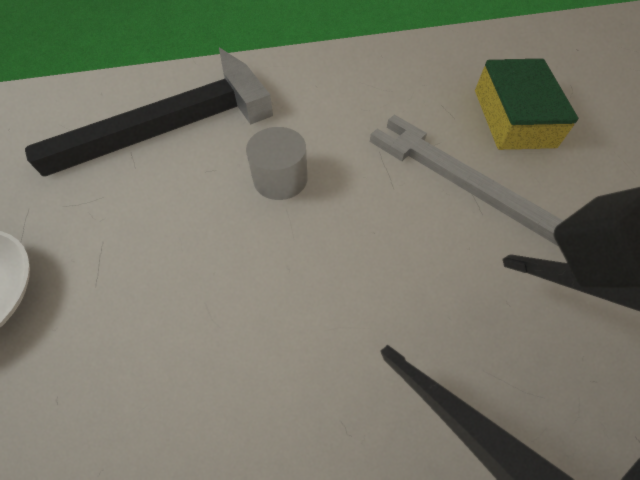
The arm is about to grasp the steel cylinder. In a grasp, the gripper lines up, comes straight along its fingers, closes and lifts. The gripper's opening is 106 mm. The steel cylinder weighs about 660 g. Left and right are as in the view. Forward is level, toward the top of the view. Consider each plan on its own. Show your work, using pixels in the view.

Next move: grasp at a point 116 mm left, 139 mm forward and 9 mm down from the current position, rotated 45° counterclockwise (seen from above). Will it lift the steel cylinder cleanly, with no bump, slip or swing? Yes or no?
Open fingertips: (273, 207) and (299, 120)
Their height above the table: 27 mm
Way in: clear.
The fingers overlap it by 21 mm from their tips.
Width at the pads: 48 mm
Once gripped, the pads press on it about 20° from head-on.
Weight: about 660 g
Center of mass: (278, 163)
The pads can hold that.
Answer: Yes

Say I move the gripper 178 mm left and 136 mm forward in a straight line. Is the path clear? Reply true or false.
Path of the gripper's tip: (449, 302) to (214, 156)
Height above the table: 36 mm to 36 mm
After 179 mm, a finger hits the steel cylinder at (305, 149).
Answer: false
